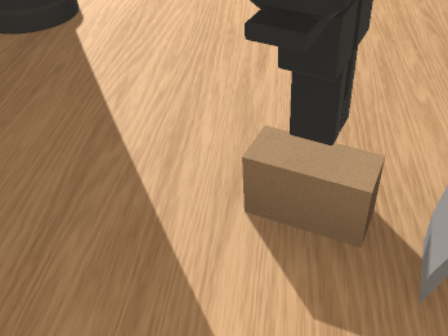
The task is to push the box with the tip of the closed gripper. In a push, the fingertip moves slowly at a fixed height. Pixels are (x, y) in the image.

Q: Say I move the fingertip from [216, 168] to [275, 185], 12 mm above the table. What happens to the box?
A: It slides along with almost no turn.
